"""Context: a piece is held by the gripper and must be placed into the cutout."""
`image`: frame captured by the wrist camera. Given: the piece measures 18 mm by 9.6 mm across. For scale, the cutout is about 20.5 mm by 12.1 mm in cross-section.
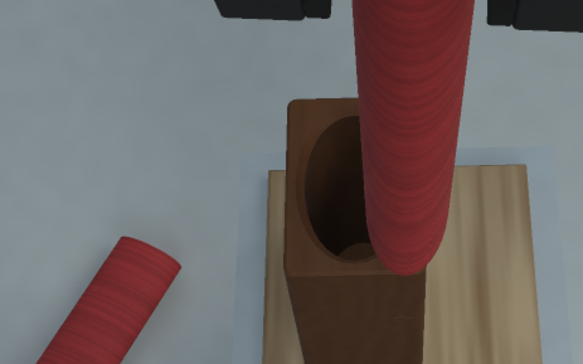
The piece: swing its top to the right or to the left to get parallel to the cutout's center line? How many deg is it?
0°
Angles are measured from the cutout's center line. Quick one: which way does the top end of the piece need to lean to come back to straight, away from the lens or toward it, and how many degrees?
Away from the lens, 8°
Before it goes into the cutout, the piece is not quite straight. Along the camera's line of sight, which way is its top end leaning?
Toward the camera
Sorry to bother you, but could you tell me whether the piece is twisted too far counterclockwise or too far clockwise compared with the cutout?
Clockwise
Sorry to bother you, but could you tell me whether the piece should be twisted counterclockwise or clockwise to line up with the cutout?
Counterclockwise
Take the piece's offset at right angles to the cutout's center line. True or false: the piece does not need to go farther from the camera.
False
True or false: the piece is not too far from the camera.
True
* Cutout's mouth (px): (354, 181)
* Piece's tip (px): (407, 201)
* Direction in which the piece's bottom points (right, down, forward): [0.01, 0.25, 0.97]
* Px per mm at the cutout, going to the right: 8.3
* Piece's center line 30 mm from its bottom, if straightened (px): (408, 17)
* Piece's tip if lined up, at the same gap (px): (353, 165)
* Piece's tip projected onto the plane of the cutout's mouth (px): (407, 216)
